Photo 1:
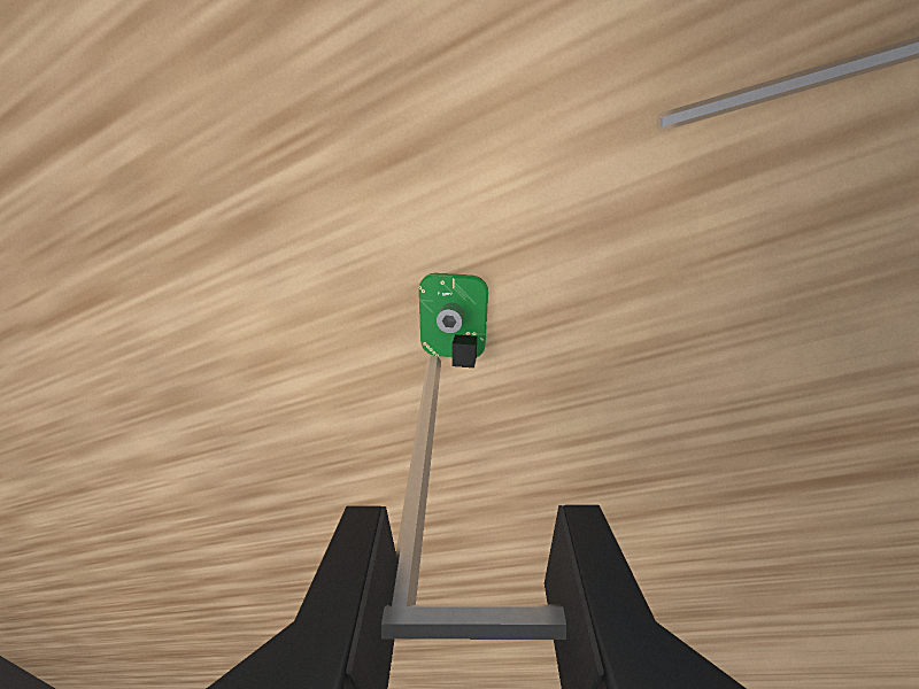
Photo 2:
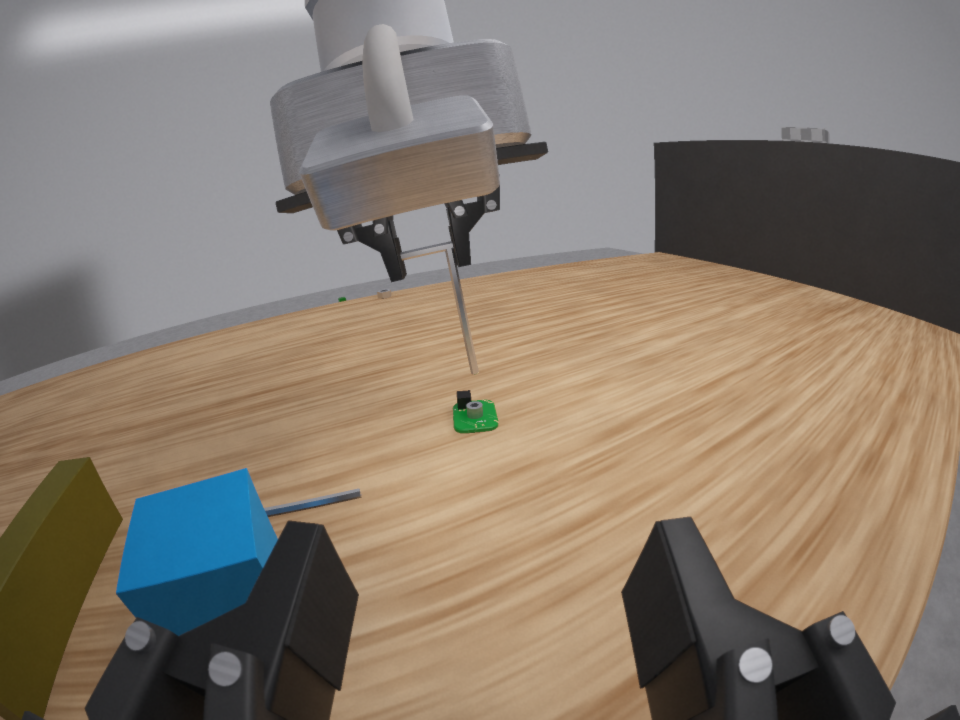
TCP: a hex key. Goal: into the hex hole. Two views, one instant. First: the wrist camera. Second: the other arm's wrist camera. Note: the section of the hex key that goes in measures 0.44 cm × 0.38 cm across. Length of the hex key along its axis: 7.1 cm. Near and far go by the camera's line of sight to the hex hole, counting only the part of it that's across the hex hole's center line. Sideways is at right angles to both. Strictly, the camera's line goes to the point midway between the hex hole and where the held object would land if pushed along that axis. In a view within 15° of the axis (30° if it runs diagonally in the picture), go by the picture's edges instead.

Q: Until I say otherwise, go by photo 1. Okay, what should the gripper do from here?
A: Tilt the hex key's back end 8° left, pivoting on its tip. Roll it 2° clockwise, as seen from its back end. Shift the hex key 6.5 mm toward the camera. Then slide it straight in.
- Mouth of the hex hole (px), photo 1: [449, 321]
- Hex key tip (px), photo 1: [434, 360]
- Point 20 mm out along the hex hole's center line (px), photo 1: [437, 349]
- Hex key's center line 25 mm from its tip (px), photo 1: [426, 416]
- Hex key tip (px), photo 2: [475, 373]
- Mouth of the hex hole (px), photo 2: [474, 405]
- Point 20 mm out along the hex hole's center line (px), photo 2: [471, 371]
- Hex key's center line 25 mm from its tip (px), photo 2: [465, 329]
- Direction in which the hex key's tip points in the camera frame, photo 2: [0.19, 0.93, 0.32]
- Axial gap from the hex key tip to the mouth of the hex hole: 16.0 mm
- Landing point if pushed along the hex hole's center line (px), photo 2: [477, 399]
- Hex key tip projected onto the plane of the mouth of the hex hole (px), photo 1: [443, 337]
